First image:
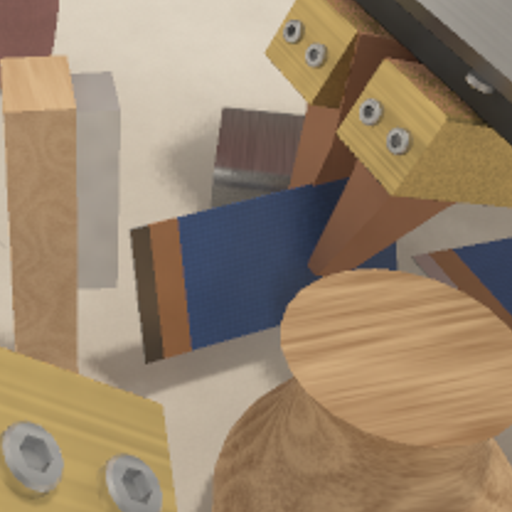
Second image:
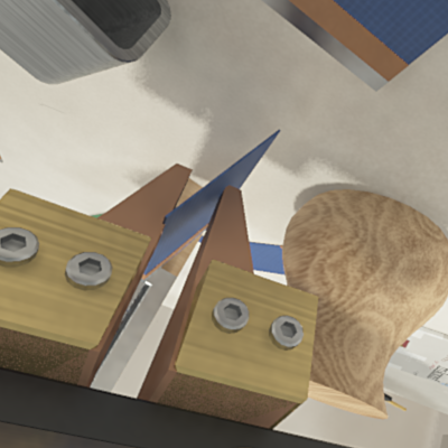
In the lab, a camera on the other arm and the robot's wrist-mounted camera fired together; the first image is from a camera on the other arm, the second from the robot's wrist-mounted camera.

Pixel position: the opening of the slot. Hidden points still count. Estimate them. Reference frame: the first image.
(114, 182)

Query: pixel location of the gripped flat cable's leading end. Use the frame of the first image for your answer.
(137, 297)

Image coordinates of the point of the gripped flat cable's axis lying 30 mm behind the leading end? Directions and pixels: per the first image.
(274, 261)

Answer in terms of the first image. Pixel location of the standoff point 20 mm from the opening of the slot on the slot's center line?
(224, 176)

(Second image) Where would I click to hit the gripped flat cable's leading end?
(183, 247)

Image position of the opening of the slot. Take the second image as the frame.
(117, 333)

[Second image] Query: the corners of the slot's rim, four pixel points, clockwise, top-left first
(145, 282), (150, 285), (86, 391), (80, 389)

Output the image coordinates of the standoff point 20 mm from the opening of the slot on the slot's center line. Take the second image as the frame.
(143, 336)

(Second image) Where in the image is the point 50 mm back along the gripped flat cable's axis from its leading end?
(219, 185)

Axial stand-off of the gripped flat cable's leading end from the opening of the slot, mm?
4.5 mm

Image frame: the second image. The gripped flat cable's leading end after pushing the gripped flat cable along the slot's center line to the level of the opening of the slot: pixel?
(177, 248)

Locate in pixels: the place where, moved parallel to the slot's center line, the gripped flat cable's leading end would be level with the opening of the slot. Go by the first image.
(113, 298)

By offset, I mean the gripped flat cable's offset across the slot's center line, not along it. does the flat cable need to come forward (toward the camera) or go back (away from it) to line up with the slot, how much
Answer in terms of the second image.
forward, 16.0 mm

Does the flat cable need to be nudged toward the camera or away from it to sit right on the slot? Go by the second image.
Toward it

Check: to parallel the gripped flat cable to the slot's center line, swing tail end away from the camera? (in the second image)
Yes

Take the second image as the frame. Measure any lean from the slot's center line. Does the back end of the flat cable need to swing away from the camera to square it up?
Yes

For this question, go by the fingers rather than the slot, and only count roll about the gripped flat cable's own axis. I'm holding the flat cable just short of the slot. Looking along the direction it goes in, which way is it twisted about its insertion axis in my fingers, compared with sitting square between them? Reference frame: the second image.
Clockwise

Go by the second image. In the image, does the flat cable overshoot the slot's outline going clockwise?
Yes.

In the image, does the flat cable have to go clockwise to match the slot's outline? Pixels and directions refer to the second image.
No.

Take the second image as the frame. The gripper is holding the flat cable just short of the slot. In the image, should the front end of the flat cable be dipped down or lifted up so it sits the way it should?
up

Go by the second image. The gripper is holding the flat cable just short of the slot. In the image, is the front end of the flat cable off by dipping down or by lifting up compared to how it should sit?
down
